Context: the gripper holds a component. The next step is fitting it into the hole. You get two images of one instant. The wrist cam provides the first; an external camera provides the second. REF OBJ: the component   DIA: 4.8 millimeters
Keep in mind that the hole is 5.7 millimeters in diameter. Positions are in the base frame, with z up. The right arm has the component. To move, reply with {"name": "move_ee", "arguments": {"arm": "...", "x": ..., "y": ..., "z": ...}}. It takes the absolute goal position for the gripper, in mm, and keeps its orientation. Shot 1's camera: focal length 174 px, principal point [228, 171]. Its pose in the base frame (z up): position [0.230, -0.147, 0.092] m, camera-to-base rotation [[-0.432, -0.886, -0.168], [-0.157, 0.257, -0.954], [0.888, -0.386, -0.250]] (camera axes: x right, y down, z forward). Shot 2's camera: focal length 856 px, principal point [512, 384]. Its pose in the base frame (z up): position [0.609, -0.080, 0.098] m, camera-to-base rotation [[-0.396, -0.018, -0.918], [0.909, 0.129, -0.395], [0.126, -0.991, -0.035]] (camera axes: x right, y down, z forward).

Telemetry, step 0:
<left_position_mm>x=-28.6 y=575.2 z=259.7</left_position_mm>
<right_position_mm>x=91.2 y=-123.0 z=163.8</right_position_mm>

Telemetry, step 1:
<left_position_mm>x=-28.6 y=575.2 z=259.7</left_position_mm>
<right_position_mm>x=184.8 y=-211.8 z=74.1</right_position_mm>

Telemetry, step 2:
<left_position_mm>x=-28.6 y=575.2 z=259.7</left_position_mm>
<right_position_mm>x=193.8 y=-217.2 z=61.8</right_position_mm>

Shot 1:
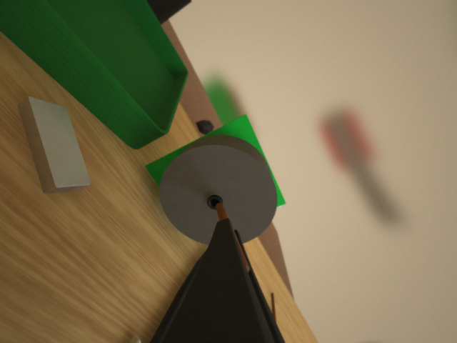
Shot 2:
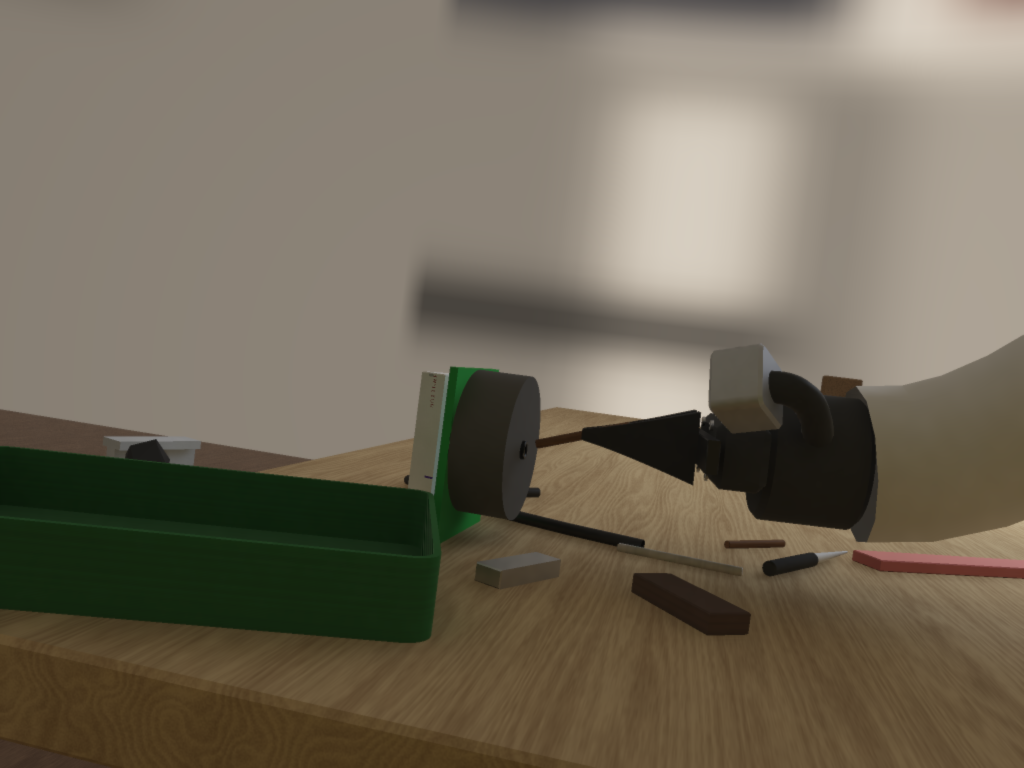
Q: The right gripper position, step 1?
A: x=184.8 y=-211.8 z=74.1
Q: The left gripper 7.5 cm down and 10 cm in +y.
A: {"name": "move_ee", "arguments": {"arm": "left", "x": -28.6, "y": 675.2, "z": 184.7}}
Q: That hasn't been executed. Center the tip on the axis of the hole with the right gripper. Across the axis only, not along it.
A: {"name": "move_ee", "arguments": {"arm": "right", "x": 194.2, "y": -217.1, "z": 57.9}}
